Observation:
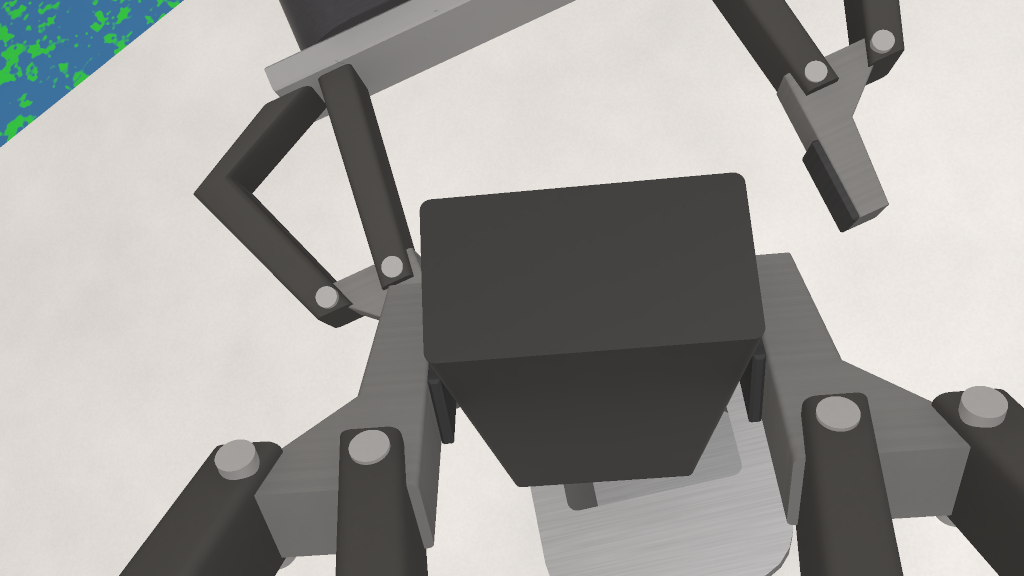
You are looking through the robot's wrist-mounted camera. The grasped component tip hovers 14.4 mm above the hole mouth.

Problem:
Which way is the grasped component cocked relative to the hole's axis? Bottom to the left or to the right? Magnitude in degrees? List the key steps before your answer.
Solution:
Bottom at (600, 434)
50 mm back along its center line: (595, 381)
If it were straight, that would be at (549, 392)
The difference has a component of 46.1 px to the right
At about 5.98 px/mm, that's 46.1 / 5.98 = 7.7 mm
Its top leans asin(7.7 / 50) = 9° that way, so its bottom points to the left
=> 9 degrees left
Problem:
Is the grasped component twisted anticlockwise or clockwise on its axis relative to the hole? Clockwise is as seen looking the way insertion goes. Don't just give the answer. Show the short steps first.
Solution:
Across its bottom, its midline runs from (512, 441) to (689, 428)
Matched to the hole, that would run from (513, 452) to (686, 416)
So it's rolled about 8° clockwise
=> Clockwise
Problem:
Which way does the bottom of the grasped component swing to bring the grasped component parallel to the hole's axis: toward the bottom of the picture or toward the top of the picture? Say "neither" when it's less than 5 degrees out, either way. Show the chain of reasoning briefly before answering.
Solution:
Bottom at (600, 434)
50 mm back along its center line: (595, 381)
If it were straight, that would be at (549, 392)
The difference has a component of 9.4 px toward the top of the picture
At about 6.0 px/mm, that's 9.4 / 6.0 = 1.6 mm
Its top leans asin(1.6 / 50) = 2° that way, so its bottom points toward the bottom of the picture
=> neither
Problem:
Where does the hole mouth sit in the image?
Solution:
(644, 445)
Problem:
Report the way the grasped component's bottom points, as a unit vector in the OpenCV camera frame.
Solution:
[0.10, 0.31, 0.95]
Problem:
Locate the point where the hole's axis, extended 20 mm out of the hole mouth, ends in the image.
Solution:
(631, 432)
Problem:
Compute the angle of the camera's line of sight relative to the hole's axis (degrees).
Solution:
10
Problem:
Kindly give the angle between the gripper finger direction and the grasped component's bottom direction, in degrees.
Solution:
60
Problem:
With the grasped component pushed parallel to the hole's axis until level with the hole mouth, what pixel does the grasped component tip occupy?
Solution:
(610, 443)
